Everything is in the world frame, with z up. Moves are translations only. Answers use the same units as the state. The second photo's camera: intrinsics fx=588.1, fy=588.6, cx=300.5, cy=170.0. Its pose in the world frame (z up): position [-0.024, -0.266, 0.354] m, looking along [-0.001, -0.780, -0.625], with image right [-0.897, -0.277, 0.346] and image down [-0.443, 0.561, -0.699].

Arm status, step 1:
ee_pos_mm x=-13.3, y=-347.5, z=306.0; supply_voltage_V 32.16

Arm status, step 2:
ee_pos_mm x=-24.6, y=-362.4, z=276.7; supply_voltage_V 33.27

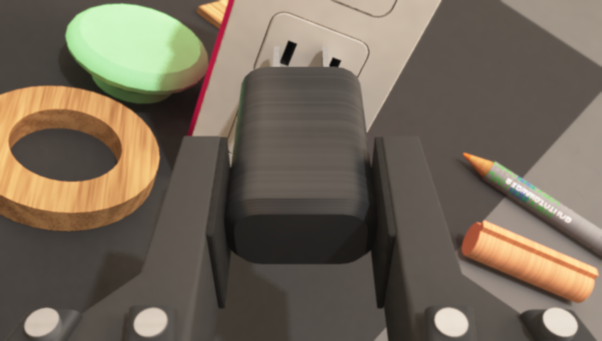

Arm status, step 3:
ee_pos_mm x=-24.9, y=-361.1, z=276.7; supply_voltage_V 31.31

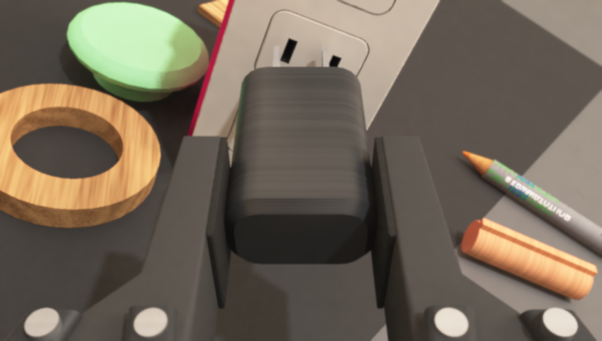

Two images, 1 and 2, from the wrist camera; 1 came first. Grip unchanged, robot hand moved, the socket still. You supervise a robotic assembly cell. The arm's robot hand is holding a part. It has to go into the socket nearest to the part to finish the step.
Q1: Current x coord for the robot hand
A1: -24.9

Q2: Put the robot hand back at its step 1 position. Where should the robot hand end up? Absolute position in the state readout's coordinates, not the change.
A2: x=-13.3, y=-347.5, z=306.0
